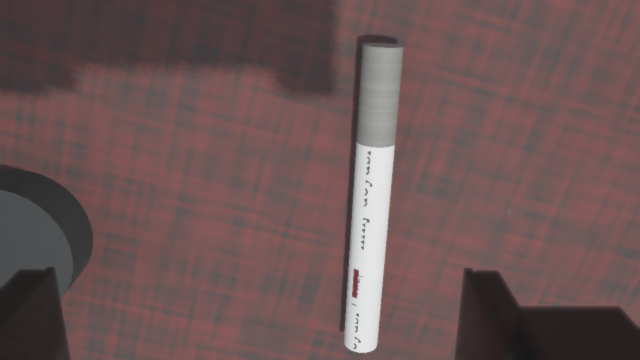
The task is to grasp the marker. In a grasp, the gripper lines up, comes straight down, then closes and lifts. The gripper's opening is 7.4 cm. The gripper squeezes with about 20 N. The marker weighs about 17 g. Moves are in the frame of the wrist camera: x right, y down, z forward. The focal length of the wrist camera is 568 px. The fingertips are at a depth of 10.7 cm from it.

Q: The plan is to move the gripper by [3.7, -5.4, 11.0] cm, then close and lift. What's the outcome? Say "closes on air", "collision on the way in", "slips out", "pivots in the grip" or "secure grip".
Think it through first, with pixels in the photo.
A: Open fingertips: [290, 105] and [484, 106]
Their height above the table: 2.4 cm
Way in: clear.
Between the pads: nothing. They close 0.8 cm short of it.
Answer: closes on air
